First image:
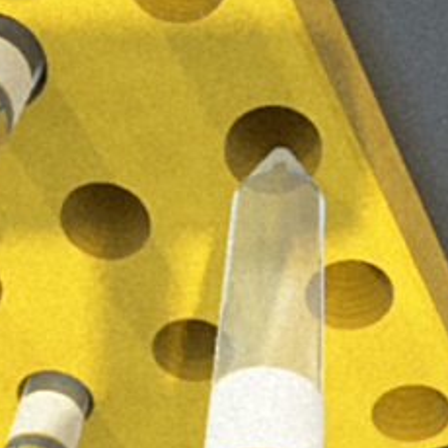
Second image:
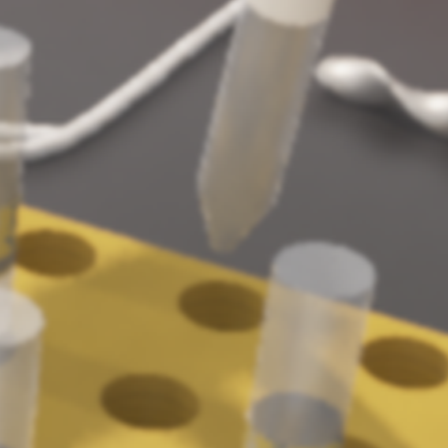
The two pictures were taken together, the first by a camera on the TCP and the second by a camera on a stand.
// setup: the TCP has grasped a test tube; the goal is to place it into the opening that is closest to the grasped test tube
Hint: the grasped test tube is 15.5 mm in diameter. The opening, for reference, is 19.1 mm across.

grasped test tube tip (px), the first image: [281, 156]
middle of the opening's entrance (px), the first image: [272, 151]
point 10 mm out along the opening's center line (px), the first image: [271, 177]
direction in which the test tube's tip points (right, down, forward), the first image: [0.09, -0.74, 0.67]
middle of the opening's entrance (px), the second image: [224, 306]
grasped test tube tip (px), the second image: [221, 246]
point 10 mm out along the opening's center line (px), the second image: [230, 263]
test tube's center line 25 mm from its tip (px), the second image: [249, 142]
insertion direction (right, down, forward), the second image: [-0.07, 0.75, 0.65]
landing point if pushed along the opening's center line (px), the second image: [215, 292]
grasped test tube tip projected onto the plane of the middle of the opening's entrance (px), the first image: [282, 128]
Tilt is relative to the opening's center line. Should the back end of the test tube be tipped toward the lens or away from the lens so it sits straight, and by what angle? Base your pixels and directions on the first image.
Toward the lens, 8°
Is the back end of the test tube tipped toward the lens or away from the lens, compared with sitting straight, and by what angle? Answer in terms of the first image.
Away from the lens, 8°
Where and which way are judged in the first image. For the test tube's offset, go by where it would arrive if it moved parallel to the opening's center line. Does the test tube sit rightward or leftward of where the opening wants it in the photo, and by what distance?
Rightward, 2 mm
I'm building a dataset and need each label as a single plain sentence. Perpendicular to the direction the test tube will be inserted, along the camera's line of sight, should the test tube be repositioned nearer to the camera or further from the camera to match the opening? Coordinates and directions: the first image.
It should be repositioned further from the camera.
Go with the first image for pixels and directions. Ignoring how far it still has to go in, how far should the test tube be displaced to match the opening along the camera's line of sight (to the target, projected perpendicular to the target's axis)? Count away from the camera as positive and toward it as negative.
+5 mm
